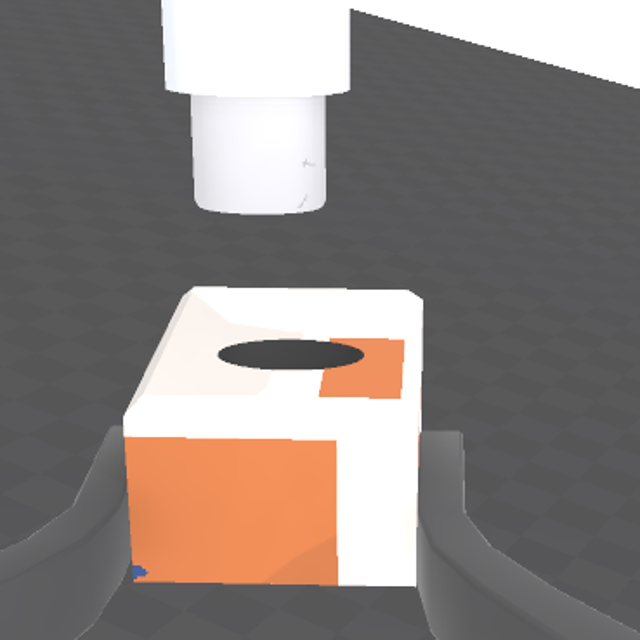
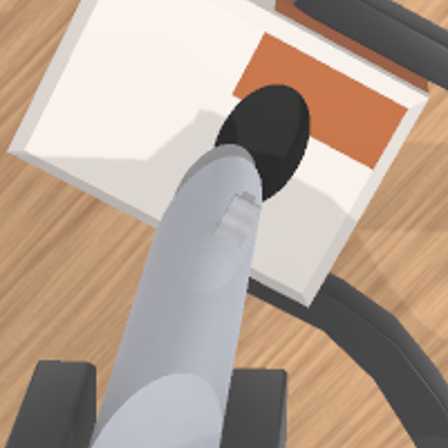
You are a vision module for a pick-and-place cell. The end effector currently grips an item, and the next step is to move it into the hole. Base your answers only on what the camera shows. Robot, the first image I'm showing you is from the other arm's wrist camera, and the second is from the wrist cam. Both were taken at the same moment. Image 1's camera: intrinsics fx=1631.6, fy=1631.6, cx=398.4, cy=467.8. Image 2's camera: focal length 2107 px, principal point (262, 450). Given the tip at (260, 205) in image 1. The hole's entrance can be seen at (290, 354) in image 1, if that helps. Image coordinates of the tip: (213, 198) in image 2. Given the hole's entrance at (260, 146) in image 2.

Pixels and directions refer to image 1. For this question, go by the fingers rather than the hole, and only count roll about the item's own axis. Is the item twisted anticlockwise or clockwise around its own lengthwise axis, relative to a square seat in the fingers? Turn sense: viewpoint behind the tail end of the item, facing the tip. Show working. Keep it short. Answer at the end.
Across its tip, its midline runs from (199, 204) to (321, 206)
Square in the fingers, that would run from (201, 211) to (317, 199)
So it's rolled about 27° clockwise
So: Clockwise
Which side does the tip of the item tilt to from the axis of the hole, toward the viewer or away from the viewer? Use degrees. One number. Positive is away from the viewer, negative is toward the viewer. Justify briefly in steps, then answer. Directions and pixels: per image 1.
Tip at (260, 205)
10 mm back along its center line: (257, 84)
If it were straight, that would be at (257, 84)
The difference has a component of 0.1 px away from the viewer
At about 2.19 px/mm, that's 0.1 / 2.19 = 0.0 mm
Its tail end leans asin(0.0 / 10) = 0° that way
So: 0
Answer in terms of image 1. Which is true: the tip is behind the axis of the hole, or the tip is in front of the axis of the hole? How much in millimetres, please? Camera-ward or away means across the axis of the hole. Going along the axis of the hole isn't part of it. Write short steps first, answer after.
Image 1: tip at (260, 205), hole at (290, 354)
Image 2: tip at (213, 198), hole at (260, 146)
Let g be the gap along the axis, d the offset away from image 1's camera, and s the offset to the right in image 1
s ≈ -2.3 mm
In image 1 it looks 12.5 mm out along the axis: 0.94 g + 0.33 d = 12.5
In image 2 it looks -3.3 mm across the axis (right is positive): -0.98 d + 0.21 s = -3.3
Solving: g = 12.3 mm, d = 2.9 mm
So: 2.9 mm behind
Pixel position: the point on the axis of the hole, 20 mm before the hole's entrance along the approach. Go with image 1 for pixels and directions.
(286, 119)
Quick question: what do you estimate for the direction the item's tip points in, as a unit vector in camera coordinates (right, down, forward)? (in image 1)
[-0.01, 0.92, 0.39]
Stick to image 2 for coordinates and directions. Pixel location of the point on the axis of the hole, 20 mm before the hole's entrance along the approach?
(247, 216)
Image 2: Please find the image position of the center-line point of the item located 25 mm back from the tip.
(188, 301)
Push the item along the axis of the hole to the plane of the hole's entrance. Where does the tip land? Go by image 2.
(222, 156)
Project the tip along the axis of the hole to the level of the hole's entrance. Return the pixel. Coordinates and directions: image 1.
(264, 344)
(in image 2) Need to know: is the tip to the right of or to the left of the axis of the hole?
Left
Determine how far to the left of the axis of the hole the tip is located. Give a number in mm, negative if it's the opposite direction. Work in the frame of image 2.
3.2
